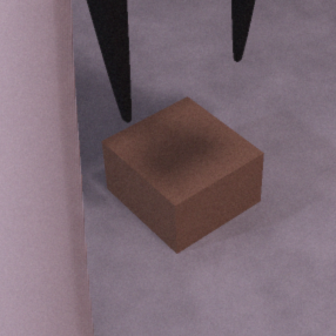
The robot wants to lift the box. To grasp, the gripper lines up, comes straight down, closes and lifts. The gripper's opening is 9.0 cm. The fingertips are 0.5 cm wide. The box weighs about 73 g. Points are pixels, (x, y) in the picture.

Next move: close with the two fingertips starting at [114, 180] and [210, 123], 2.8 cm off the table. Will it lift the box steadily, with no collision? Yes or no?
Yes
